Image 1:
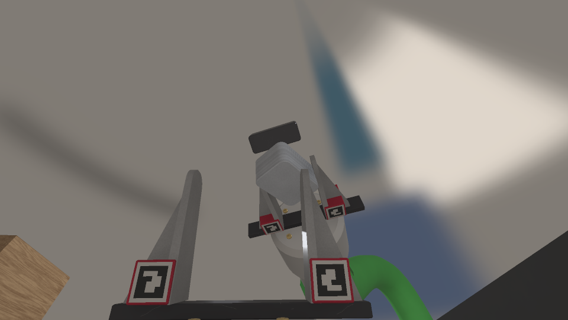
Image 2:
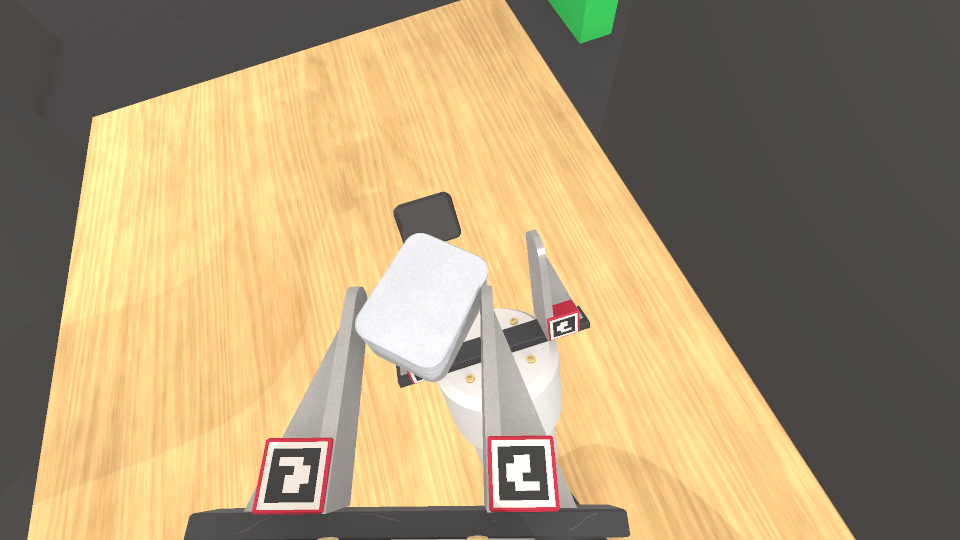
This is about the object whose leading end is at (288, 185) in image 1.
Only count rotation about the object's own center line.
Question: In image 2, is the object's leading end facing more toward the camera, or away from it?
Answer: Away
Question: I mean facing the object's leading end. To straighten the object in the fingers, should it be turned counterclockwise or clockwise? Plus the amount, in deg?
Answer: Clockwise, 27°
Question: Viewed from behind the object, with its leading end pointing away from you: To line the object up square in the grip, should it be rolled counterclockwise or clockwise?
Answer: Counterclockwise
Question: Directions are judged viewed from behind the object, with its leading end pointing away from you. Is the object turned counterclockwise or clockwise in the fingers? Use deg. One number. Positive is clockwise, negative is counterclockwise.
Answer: 27
